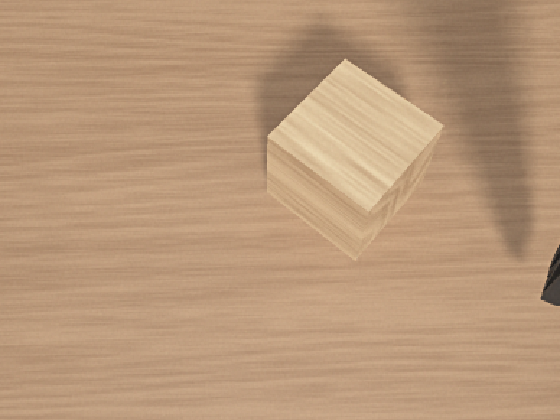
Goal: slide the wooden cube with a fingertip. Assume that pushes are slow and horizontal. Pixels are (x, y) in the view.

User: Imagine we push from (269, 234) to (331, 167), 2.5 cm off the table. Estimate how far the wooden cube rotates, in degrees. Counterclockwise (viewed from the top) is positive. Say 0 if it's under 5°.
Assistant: 0
